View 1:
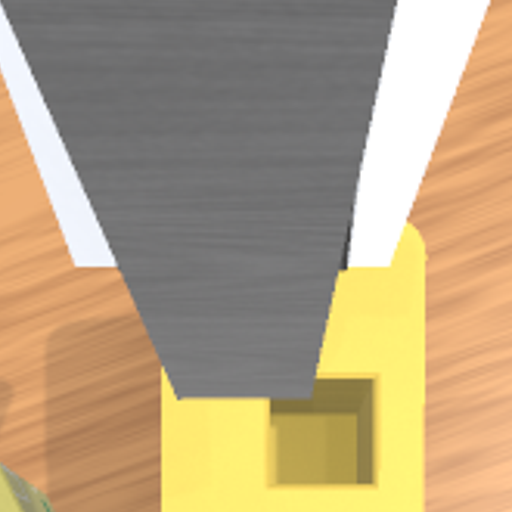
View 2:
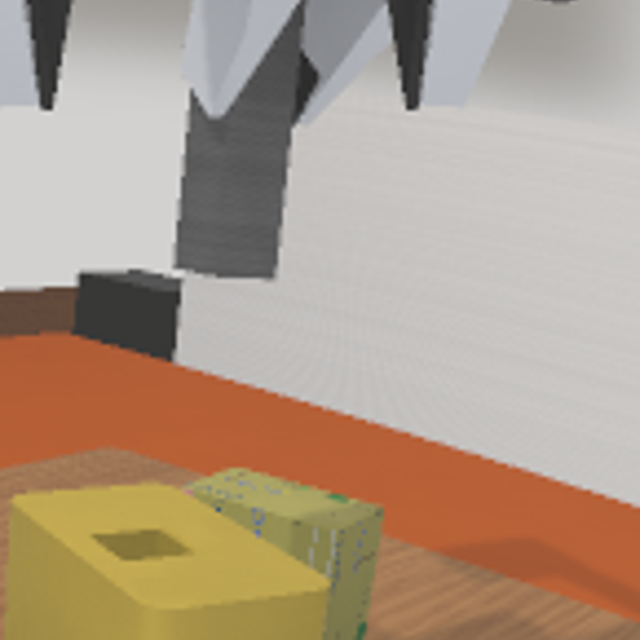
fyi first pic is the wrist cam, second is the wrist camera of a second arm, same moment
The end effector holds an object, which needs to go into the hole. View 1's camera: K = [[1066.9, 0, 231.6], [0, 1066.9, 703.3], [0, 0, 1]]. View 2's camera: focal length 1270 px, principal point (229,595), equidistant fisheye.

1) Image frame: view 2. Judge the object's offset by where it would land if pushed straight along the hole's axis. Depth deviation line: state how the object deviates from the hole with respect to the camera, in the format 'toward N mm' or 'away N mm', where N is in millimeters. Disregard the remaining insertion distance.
away 7.4 mm

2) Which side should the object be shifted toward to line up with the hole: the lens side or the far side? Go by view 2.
the lens side

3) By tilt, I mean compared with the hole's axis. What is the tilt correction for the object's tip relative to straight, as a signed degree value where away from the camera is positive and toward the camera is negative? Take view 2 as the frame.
+2°

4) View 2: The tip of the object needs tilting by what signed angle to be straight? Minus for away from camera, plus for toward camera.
-2°

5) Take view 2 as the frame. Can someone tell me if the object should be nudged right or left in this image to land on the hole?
It should be nudged left.
